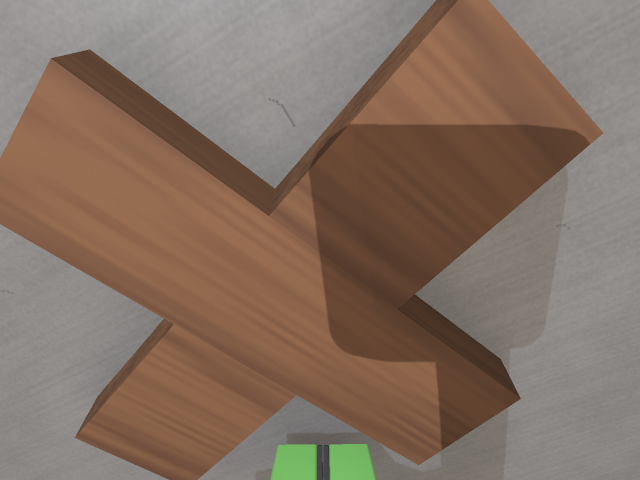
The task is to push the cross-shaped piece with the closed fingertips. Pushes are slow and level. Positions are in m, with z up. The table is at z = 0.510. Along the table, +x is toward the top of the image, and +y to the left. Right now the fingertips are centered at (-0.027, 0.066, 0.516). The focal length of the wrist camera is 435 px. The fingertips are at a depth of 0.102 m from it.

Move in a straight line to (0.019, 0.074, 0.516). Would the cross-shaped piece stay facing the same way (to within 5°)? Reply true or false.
true
